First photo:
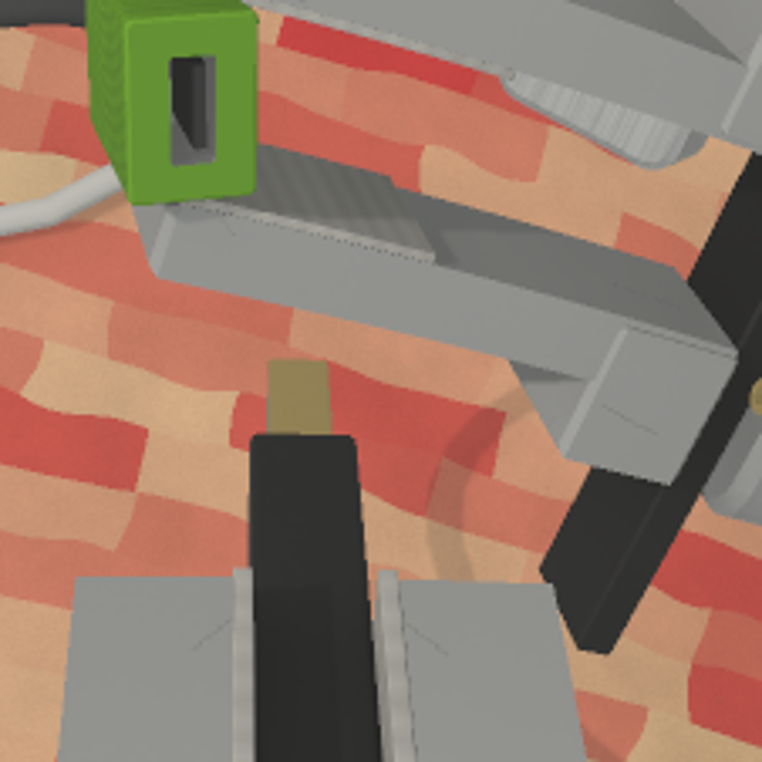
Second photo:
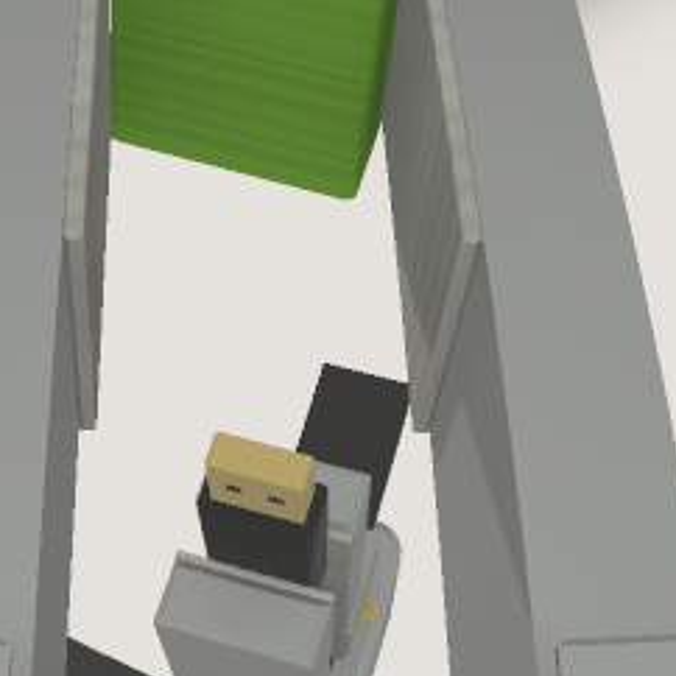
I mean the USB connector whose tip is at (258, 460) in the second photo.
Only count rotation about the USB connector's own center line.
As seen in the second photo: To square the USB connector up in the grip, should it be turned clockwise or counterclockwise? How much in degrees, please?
0°
